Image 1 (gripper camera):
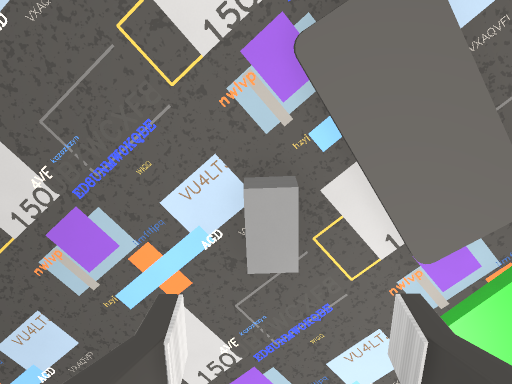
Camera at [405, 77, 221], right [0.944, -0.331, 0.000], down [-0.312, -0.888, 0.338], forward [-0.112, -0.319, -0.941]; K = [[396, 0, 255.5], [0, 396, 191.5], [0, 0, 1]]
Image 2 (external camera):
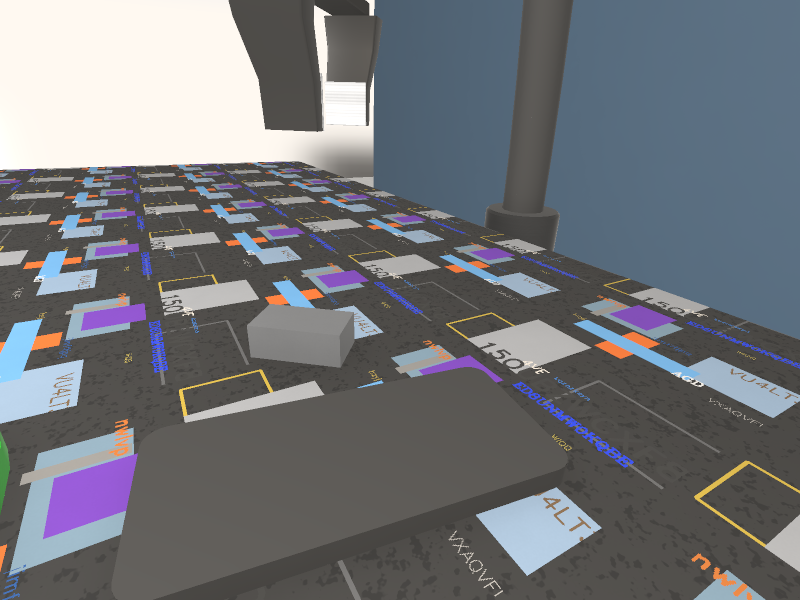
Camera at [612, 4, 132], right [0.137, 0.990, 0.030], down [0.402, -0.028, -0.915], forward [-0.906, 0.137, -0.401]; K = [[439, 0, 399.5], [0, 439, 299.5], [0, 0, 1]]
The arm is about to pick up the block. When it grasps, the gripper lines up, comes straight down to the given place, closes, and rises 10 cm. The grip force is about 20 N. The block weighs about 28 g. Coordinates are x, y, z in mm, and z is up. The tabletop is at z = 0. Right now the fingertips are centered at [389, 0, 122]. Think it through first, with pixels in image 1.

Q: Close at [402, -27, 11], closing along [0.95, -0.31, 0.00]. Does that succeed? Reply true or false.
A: Open fingertips: [256, 231] and [363, 228]
Their height above the table: 11 mm
Way in: a finger hits the block at [255, 254].
Answer: false
